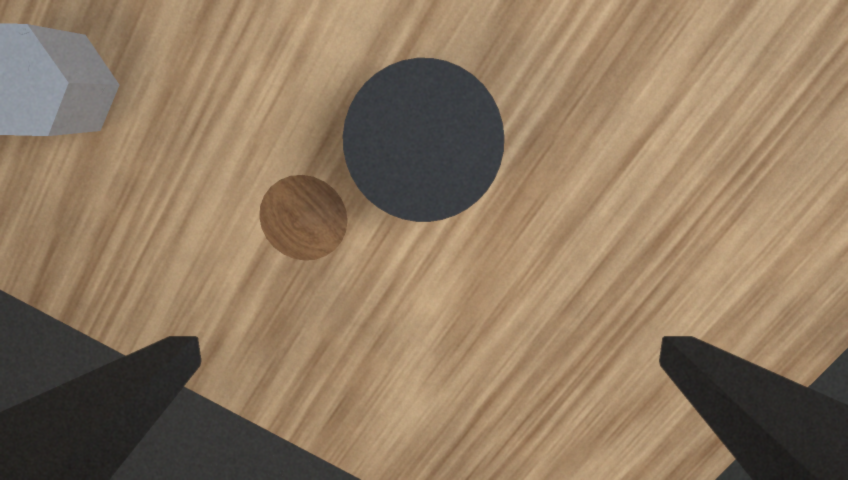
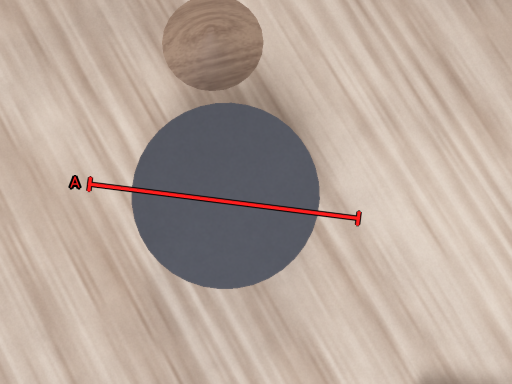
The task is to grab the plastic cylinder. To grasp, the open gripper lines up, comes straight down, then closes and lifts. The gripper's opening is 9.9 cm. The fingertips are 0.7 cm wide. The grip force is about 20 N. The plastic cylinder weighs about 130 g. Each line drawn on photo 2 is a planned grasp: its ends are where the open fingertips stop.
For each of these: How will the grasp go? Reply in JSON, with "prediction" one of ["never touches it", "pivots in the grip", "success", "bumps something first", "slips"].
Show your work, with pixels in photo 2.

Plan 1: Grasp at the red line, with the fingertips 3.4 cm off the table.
Open fingertips: (89, 184) and (358, 218)
Way in: clear.
The fingers overlap it by 1.1 cm from their tips.
Width at the pads: 6.4 cm
Once gripped, the pads press on it head-on.
Weight: about 130 g
Center of mass: (228, 201), 0.2 cm horizontally from the middle of where it's gripped
The pads can hold that.
Answer: {"prediction": "success"}
